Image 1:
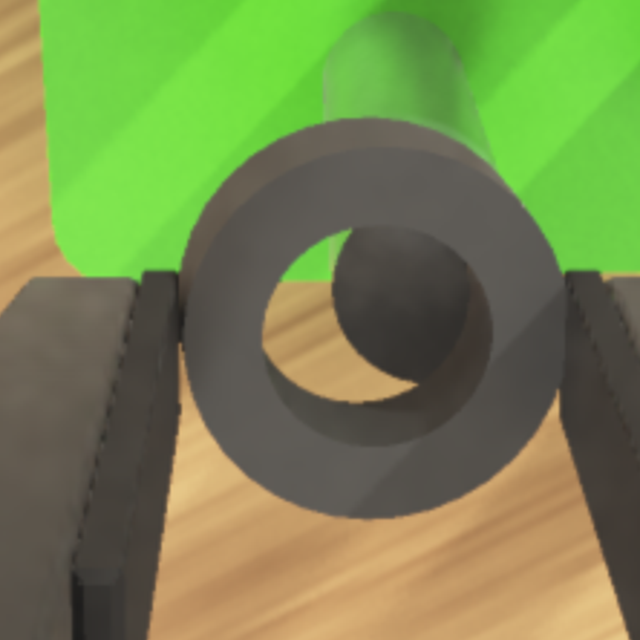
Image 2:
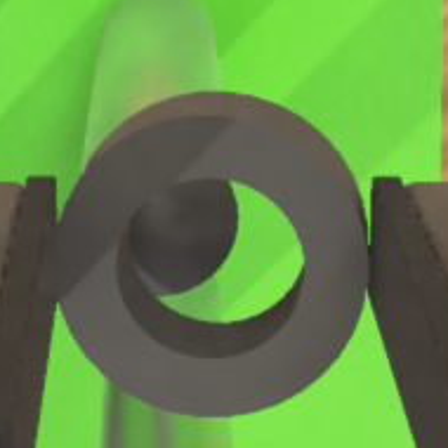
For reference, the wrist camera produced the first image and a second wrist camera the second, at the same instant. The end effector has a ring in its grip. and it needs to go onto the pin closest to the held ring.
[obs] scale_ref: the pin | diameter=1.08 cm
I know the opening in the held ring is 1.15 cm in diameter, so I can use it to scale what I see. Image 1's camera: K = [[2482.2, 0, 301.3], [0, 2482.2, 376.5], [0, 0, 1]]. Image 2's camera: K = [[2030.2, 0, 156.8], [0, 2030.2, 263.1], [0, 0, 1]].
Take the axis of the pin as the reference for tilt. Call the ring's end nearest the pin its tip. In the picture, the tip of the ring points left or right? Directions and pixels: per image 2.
right
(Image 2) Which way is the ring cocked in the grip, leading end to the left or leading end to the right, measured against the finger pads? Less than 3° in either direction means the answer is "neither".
Right
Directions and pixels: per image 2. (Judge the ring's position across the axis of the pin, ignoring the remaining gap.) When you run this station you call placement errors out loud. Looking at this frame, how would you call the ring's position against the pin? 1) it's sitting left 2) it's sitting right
2
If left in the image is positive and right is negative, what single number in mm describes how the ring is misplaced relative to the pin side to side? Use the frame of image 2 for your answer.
-4 mm
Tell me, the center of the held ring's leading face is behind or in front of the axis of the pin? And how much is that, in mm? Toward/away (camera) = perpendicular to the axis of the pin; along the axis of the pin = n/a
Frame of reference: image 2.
Behind, 1 mm
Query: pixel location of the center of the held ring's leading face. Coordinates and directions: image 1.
(360, 297)
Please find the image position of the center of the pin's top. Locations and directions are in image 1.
(432, 288)
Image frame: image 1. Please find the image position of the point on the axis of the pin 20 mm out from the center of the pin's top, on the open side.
(454, 404)
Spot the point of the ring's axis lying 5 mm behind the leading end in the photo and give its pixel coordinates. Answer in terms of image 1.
(372, 325)
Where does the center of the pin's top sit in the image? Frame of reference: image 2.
(157, 219)
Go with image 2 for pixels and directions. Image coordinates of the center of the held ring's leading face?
(217, 237)
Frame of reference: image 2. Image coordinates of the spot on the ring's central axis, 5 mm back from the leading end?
(212, 259)
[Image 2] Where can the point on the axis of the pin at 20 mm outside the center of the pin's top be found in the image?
(156, 318)
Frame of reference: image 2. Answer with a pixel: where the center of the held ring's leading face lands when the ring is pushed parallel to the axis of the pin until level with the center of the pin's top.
(216, 224)
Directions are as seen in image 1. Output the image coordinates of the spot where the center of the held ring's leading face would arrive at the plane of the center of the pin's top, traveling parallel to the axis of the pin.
(359, 282)
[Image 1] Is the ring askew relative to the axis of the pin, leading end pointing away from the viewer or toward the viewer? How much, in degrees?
Toward, 1°
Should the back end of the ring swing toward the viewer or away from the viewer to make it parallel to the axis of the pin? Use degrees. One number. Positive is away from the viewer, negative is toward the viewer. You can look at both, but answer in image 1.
-1
